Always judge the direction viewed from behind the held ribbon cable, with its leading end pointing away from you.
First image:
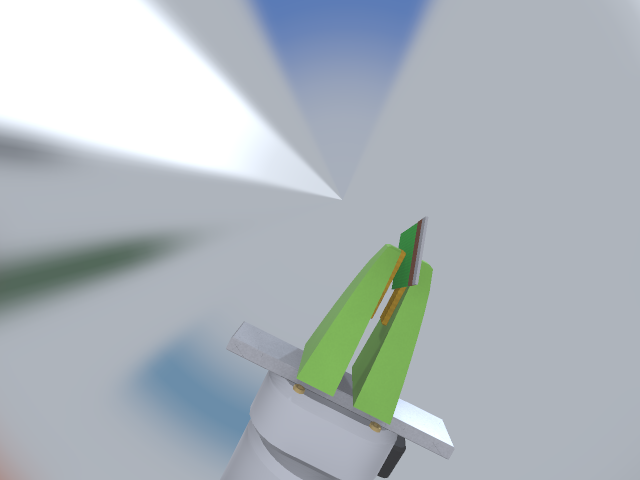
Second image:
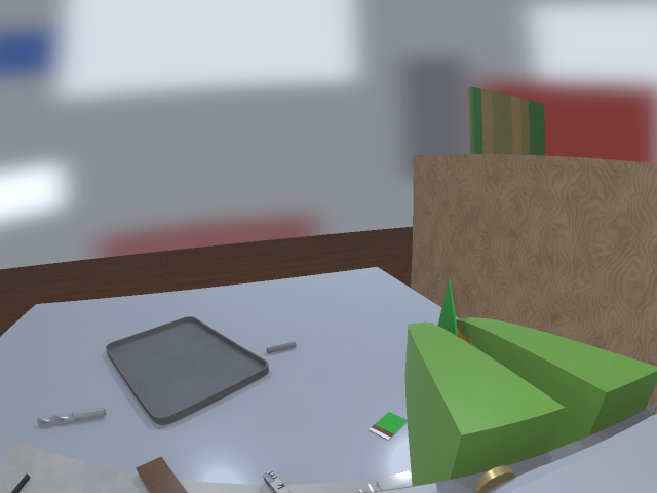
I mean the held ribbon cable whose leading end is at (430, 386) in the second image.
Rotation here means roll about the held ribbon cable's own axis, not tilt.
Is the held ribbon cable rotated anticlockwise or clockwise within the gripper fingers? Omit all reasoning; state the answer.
clockwise
